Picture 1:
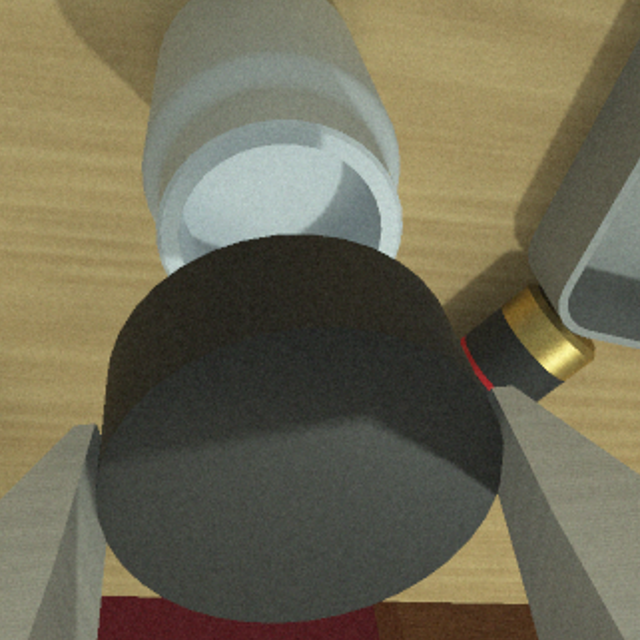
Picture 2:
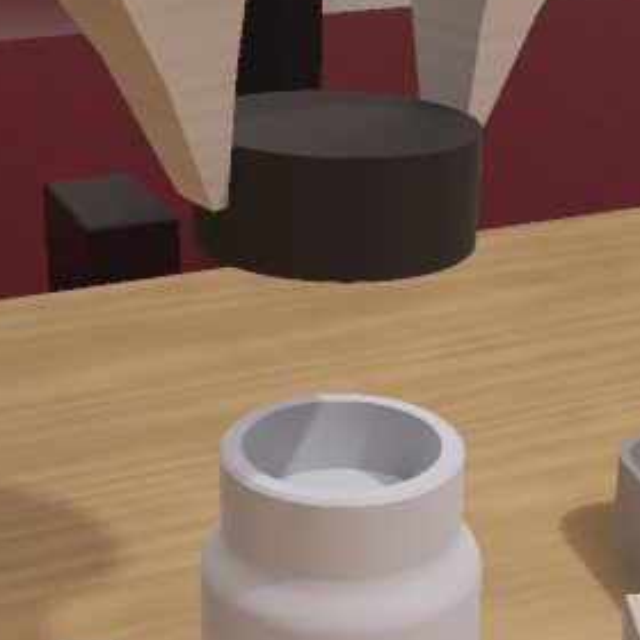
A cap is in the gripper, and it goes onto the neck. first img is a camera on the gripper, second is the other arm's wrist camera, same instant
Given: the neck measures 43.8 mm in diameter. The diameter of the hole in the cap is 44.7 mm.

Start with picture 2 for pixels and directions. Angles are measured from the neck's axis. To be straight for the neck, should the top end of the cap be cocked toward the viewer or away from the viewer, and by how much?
Toward the viewer, 3°
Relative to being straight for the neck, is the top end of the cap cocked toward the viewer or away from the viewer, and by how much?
Away from the viewer, 3°
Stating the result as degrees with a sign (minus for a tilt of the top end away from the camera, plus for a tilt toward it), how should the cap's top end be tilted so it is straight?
+3°
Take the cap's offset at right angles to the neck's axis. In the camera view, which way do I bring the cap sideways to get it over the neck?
To the right
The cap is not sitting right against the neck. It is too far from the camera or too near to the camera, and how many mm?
Too near to the camera, by 1 mm.
